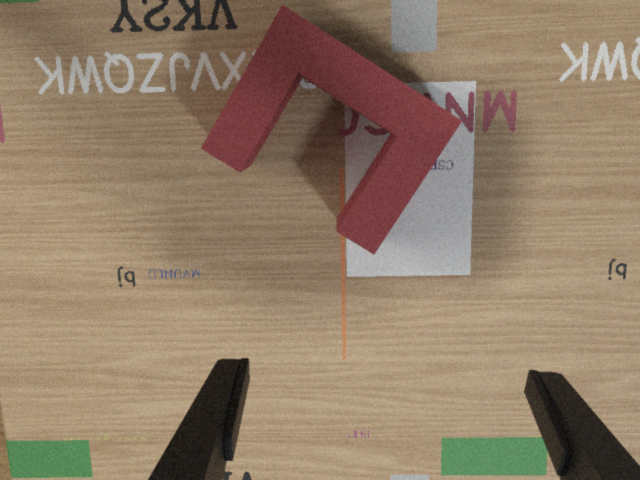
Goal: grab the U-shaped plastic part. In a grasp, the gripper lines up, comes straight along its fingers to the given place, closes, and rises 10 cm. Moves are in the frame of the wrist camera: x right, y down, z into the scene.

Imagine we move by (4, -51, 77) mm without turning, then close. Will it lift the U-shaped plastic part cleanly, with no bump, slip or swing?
Yes.

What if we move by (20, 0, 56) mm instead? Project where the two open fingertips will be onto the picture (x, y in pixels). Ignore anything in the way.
(323, 334) and (526, 342)

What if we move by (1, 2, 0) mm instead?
(253, 374) and (529, 385)

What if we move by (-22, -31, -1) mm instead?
(167, 250) and (443, 261)
